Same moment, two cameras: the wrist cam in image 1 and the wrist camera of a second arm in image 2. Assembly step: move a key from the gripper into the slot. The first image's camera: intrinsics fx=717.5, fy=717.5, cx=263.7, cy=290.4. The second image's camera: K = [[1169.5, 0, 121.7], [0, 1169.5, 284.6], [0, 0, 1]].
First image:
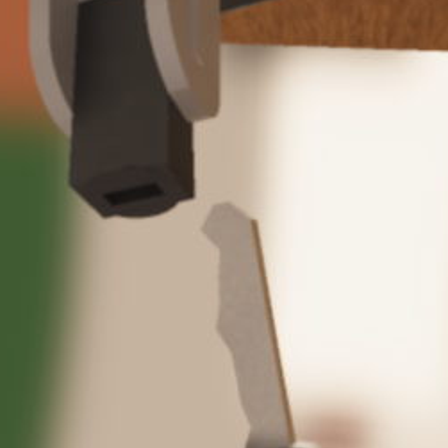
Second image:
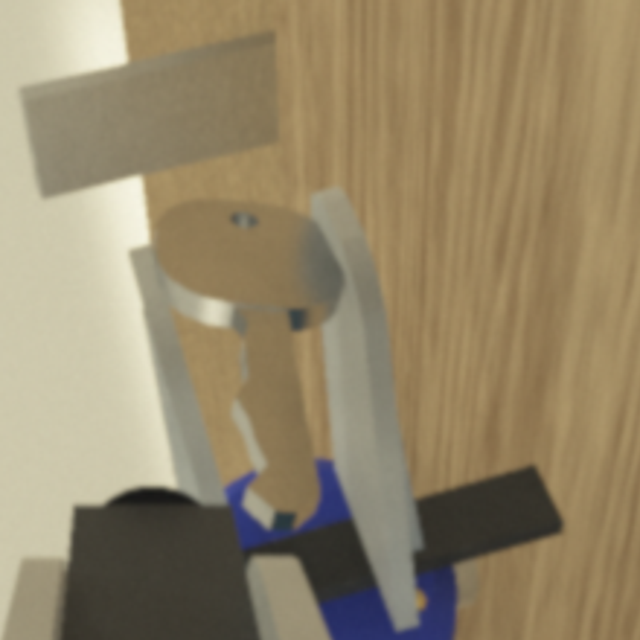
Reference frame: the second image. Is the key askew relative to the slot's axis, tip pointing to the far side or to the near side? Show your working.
Tip at x=283, y=521
50 mm back along its center line: x=244, y=246
If it were straight, that would be at x=236, y=367
The difference has a component of 124.5 px to the near side
At about 6.95 px/mm, that's 124.5 / 6.95 = 17.9 mm
Its rear end leans asin(17.9 / 50) = 21° that way, so its tip points to the far side
=> far side
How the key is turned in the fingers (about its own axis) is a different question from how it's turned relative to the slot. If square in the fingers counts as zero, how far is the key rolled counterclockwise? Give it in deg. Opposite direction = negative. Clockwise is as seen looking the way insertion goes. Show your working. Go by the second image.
Across its tip, its midline runs from x=272, y=520 to x=295, y=522
Square in the fingers, that would run from x=272, y=523 to x=295, y=519
So it's rolled about 21° counterclockwise
=> 21
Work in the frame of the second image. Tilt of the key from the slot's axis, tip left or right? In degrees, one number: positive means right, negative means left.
-4
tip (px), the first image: x=224, y=204
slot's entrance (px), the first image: x=133, y=194
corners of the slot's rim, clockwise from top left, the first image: x=101, y=194, x=155, y=182, x=165, y=193, x=112, y=205
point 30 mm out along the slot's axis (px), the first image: x=131, y=395
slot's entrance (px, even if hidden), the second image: x=152, y=551
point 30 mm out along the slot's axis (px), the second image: x=146, y=438
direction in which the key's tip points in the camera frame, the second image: [-0.01, 0.58, -0.82]
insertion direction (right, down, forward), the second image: [0.00, 0.24, -0.97]
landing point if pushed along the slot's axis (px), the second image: x=289, y=539
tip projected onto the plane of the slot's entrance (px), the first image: x=223, y=179
